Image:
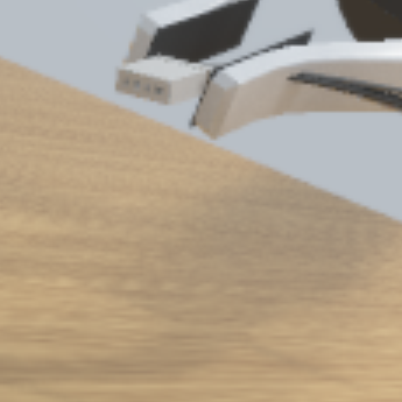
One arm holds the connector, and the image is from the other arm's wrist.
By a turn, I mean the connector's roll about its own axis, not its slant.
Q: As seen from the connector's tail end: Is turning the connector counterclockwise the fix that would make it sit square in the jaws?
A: yes
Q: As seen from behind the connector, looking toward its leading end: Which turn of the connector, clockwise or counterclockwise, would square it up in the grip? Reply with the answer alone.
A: counterclockwise
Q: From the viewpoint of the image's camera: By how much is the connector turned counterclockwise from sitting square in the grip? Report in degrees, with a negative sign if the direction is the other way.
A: 22
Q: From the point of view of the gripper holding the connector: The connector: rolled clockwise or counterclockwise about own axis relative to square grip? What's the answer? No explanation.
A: clockwise
